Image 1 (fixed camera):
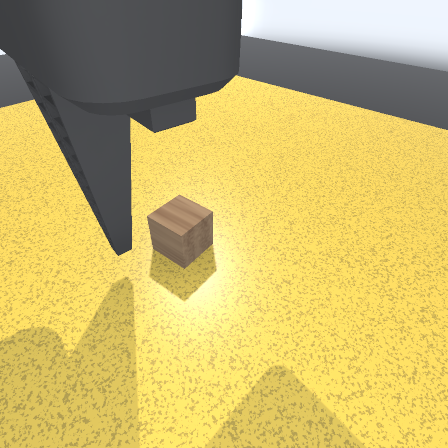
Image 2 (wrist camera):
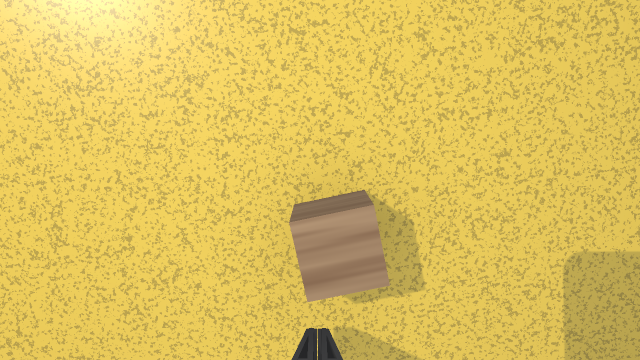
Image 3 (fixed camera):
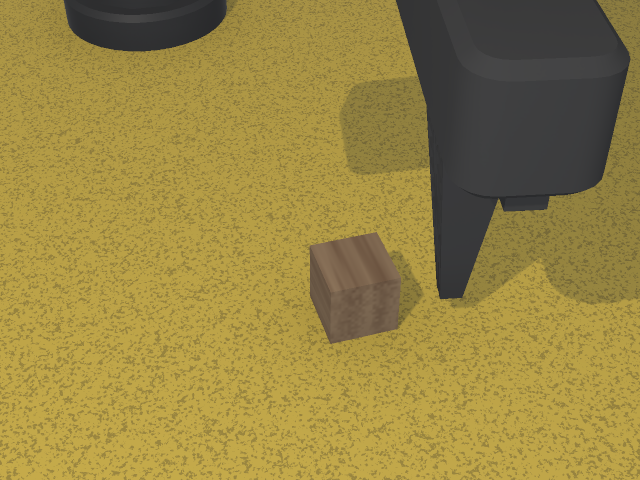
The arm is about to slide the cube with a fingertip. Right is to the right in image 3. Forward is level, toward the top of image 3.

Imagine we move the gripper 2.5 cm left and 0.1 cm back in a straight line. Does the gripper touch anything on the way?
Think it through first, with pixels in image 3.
Path of the gripper's tip: [449, 291] to [382, 294]
Height above the table: 1.5 cm to 1.5 cm
After 1.5 cm, a finger hits the cube at [400, 277].
Answer: Yes
